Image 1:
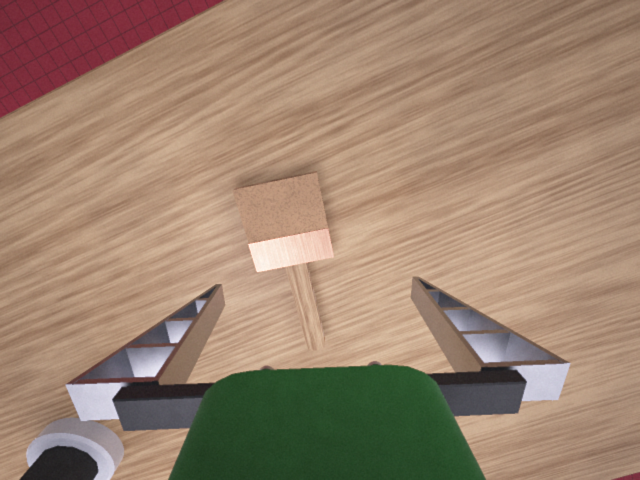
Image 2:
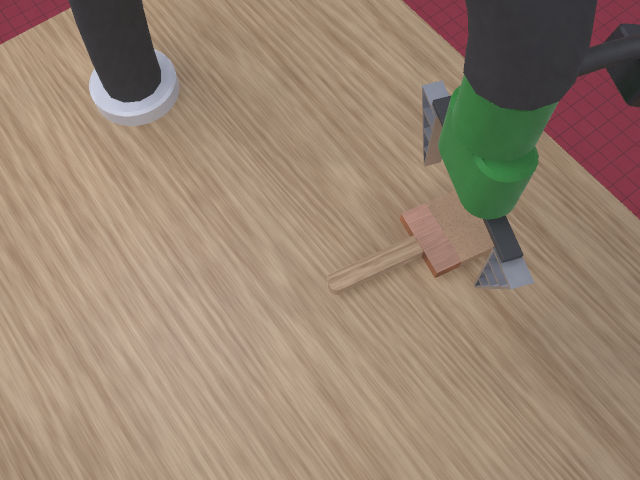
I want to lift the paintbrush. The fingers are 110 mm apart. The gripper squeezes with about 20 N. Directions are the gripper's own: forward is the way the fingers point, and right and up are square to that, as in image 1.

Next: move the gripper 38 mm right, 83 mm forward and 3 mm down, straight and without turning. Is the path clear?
No.

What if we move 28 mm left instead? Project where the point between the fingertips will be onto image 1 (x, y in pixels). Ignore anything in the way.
(270, 292)

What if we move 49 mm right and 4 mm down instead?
(401, 293)

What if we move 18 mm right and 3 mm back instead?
(349, 292)

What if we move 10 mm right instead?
(335, 290)
